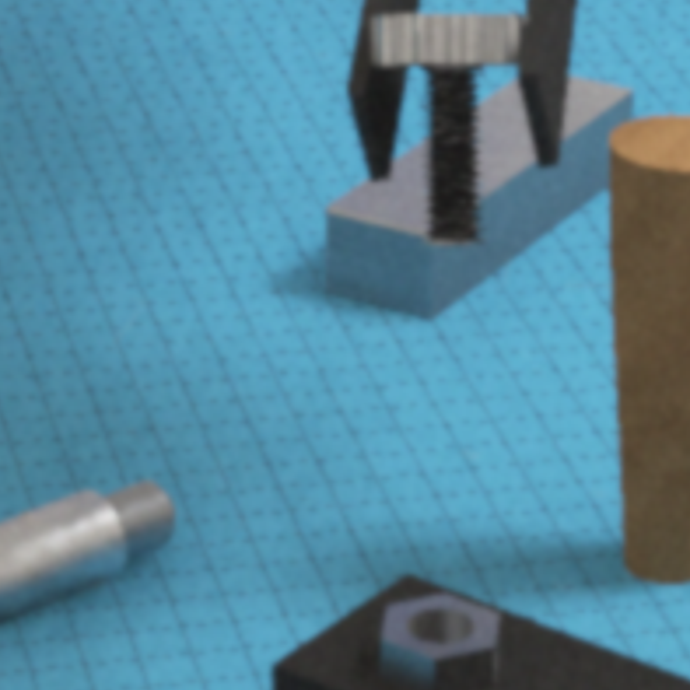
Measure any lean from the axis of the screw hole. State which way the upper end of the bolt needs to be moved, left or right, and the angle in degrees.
Right, 2 degrees
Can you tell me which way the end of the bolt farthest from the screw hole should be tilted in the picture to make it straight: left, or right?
Right
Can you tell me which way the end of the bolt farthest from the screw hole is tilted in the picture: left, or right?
Left
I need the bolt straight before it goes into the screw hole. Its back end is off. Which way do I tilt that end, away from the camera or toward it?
Toward the camera.
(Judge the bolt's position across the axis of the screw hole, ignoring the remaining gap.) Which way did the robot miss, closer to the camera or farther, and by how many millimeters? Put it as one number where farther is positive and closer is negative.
+3.8 mm
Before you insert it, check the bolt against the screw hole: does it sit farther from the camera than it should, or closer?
Farther
